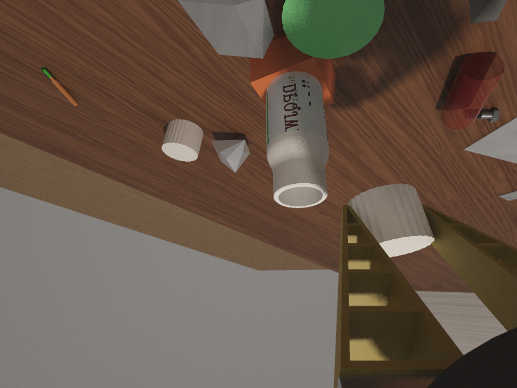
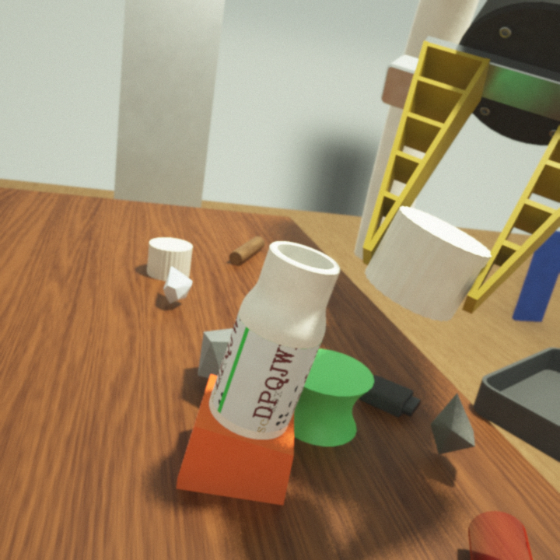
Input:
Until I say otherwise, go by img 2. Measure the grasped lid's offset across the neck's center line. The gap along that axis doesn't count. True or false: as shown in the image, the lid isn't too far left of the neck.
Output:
True
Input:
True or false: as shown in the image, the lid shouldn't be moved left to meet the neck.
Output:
False
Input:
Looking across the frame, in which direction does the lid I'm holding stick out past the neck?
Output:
To the right.
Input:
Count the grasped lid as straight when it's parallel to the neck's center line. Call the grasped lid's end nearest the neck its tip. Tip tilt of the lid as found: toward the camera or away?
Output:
As found, the tip is tilted 2° away from the camera.
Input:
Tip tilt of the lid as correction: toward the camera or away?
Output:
As correction, the tip should be tilted 2° toward the camera.
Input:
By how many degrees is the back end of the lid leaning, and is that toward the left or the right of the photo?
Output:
6°, toward the right.
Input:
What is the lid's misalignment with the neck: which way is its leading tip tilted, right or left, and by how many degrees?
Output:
Left, 6 degrees
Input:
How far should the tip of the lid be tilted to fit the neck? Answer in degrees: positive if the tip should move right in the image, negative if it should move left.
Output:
+6°
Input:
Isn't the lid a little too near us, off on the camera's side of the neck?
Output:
Yes
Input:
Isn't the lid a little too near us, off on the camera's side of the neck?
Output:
Yes
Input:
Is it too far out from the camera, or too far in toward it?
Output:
Too far in toward the camera, 7.9 mm.
